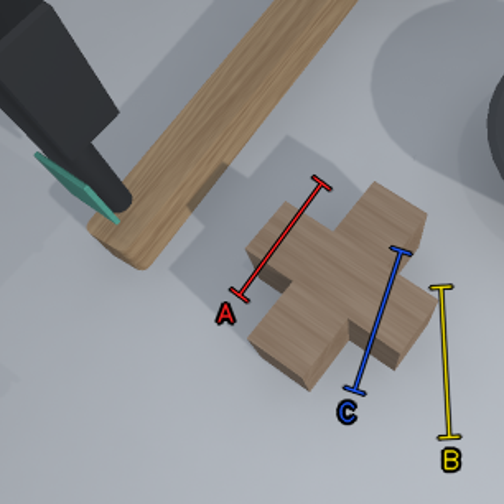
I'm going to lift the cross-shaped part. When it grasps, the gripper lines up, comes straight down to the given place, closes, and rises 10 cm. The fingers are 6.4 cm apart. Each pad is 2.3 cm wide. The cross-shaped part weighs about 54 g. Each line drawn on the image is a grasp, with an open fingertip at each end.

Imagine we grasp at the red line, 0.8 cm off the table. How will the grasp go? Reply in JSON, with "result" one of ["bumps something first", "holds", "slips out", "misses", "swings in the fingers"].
{"result": "holds"}
